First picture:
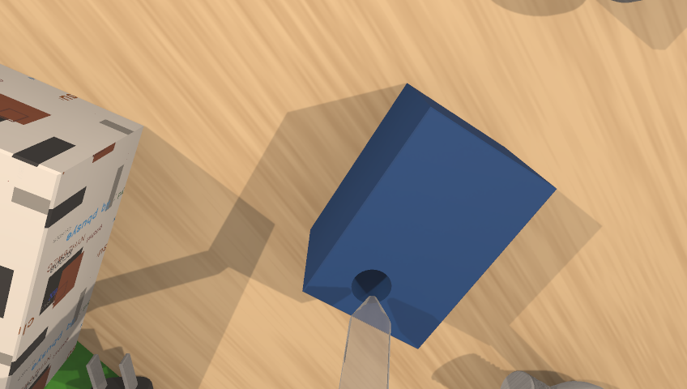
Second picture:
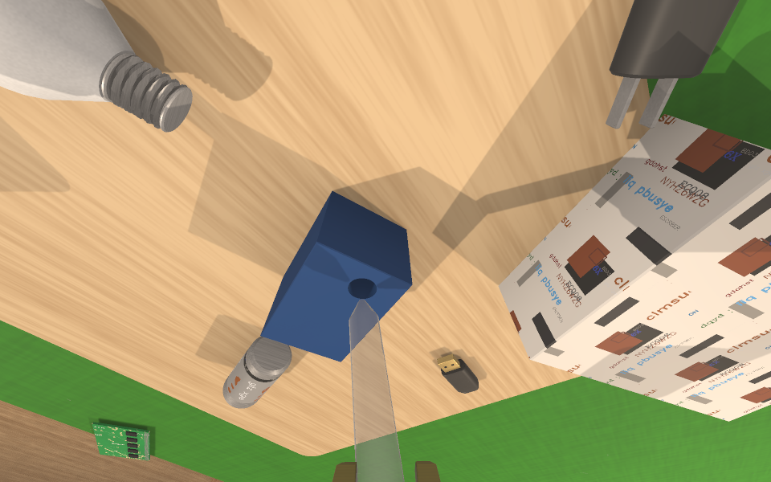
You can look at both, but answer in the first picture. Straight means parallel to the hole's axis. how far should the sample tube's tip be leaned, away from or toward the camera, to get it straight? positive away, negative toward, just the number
+3°
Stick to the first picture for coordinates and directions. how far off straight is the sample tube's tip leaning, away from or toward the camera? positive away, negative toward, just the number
-3°
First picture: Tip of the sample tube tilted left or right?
Right
